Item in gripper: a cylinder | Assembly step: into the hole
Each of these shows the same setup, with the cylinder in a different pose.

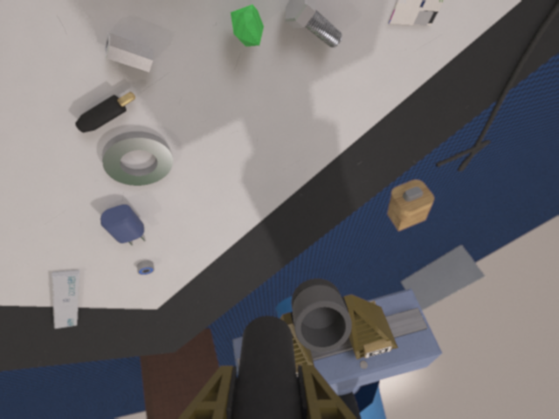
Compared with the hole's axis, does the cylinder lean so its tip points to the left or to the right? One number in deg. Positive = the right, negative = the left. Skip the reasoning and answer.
0
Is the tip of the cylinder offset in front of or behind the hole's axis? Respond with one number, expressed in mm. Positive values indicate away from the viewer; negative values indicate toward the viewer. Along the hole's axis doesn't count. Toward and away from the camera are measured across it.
-8.8
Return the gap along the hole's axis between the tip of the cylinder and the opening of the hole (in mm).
13.5

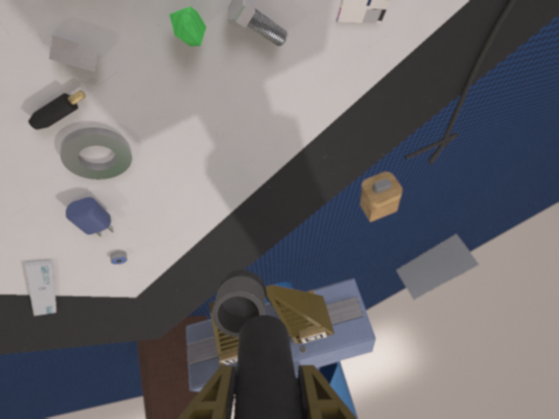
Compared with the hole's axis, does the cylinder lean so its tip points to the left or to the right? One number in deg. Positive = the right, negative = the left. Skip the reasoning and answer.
-3
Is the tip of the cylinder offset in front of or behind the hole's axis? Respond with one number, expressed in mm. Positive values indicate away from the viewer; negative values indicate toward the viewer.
-9.7
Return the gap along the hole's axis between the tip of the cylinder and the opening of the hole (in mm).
26.9

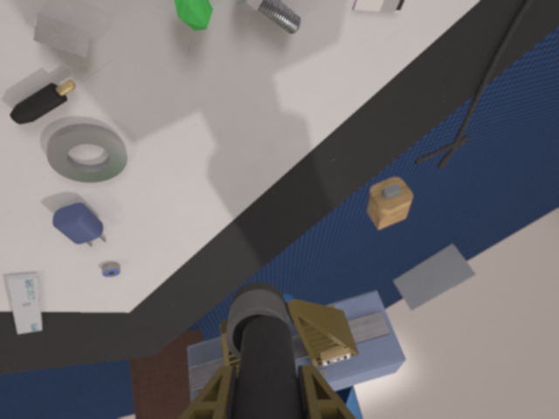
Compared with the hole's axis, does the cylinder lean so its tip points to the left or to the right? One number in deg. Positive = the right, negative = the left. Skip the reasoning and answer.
1
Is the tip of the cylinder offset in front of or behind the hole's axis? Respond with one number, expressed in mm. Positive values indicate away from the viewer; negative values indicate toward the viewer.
-0.6
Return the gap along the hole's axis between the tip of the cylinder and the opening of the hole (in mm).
0.3

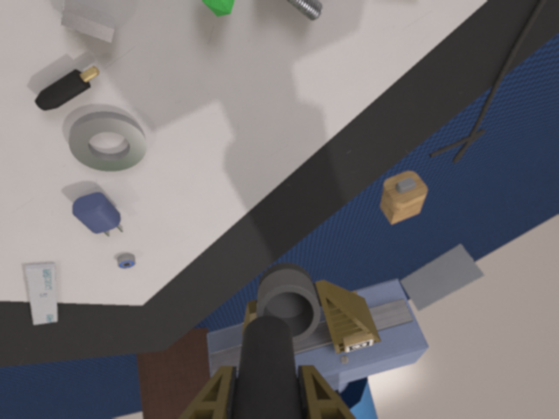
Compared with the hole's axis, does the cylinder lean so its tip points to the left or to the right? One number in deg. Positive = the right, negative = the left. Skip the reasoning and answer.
0
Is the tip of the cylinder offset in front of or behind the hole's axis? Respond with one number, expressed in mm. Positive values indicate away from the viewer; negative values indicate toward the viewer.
7.5
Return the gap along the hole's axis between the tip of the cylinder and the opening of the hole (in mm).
1.4

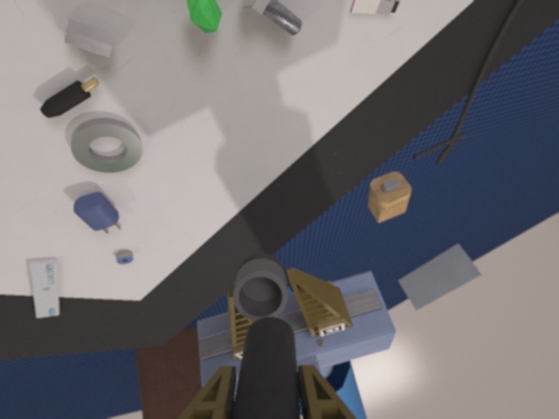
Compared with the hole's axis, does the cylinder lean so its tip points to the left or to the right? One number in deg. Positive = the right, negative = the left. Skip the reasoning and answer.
2
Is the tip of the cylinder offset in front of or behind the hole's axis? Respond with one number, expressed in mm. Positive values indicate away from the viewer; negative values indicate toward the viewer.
4.8
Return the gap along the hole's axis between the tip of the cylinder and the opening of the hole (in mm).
22.6

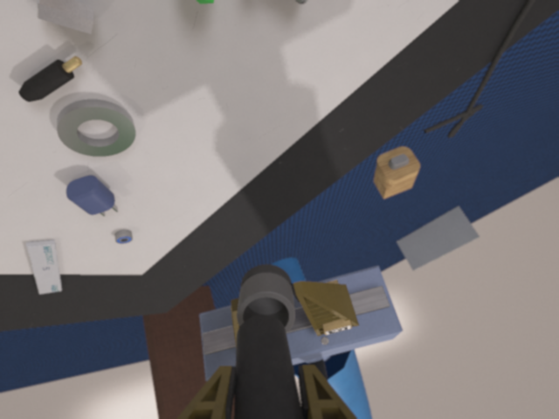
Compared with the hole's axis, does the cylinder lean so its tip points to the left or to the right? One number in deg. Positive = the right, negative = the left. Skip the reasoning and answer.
-4
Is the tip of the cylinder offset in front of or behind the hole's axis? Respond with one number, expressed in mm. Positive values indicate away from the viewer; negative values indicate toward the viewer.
-1.4
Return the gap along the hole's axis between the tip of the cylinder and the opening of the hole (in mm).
12.3

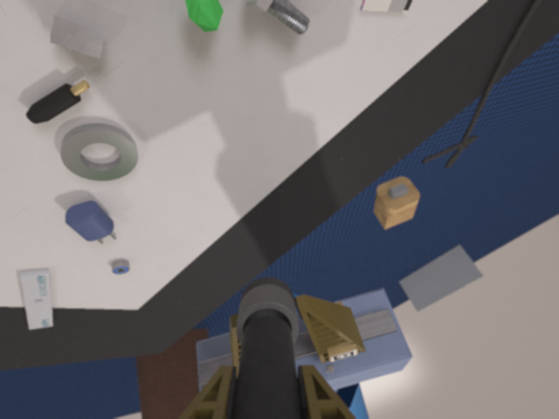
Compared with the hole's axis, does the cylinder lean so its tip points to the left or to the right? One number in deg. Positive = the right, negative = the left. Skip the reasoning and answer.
0
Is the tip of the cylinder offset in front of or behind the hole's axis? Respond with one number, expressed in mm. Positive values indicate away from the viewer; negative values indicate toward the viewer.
0.0
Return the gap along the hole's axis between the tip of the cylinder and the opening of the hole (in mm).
3.5

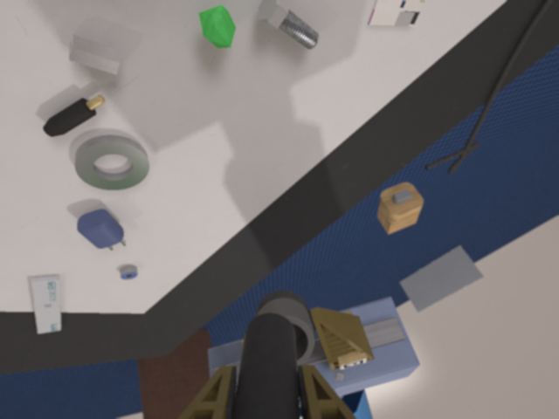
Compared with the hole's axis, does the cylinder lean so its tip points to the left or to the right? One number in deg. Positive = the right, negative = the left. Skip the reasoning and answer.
2
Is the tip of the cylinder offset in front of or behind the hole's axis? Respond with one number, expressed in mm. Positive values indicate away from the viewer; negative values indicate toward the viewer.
-9.9
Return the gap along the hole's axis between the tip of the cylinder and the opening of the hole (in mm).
6.7
